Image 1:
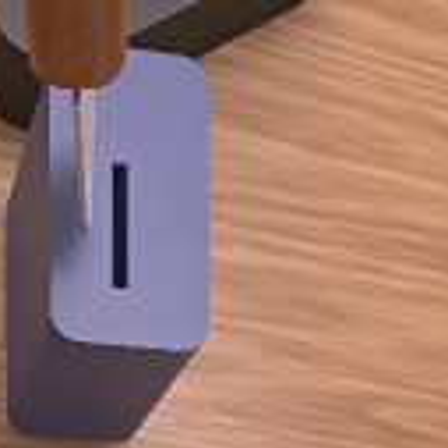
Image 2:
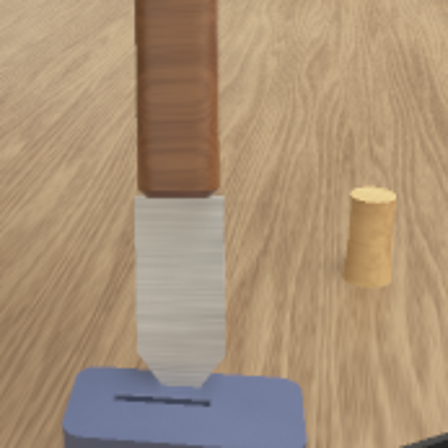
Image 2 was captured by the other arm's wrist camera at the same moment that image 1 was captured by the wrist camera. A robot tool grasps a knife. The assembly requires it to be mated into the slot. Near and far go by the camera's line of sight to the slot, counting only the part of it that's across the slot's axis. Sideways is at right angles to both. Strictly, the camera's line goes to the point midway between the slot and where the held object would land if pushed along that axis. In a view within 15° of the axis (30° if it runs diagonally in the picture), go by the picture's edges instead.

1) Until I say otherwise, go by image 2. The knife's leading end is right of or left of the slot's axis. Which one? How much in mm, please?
right, 4.5 mm

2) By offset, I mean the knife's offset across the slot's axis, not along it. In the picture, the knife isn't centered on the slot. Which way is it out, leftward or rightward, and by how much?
Rightward, 4.5 mm

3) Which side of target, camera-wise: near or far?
Far.

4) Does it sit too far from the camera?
Yes.

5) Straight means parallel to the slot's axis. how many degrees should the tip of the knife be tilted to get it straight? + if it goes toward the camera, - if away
-15.1°

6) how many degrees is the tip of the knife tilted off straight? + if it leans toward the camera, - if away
+15.1°
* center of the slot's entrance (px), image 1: (120, 225)
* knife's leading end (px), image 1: (89, 197)
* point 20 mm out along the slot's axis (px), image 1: (151, 162)
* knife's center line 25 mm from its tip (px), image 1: (84, 116)
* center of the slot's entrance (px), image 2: (162, 399)
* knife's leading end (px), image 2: (181, 385)
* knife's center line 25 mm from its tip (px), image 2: (180, 283)
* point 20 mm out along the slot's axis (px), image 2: (161, 324)
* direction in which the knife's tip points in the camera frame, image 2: [0.03, 0.99, 0.10]
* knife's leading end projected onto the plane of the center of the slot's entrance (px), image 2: (181, 387)
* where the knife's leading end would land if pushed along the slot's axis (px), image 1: (89, 198)
